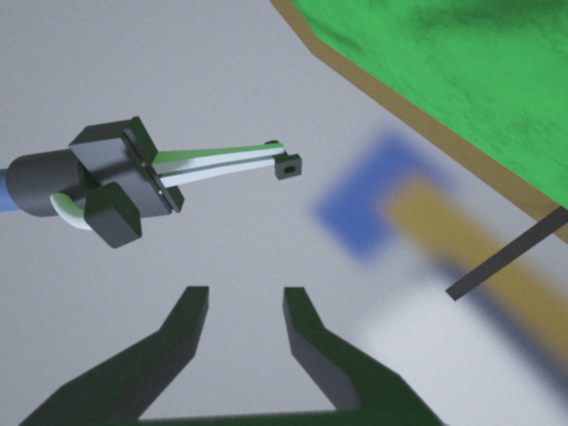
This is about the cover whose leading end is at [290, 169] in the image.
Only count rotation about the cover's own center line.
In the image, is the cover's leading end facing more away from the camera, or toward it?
Toward
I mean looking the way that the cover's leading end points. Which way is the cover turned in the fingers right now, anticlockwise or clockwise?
Anticlockwise
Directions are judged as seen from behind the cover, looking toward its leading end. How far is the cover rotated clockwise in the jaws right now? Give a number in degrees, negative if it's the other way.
-7
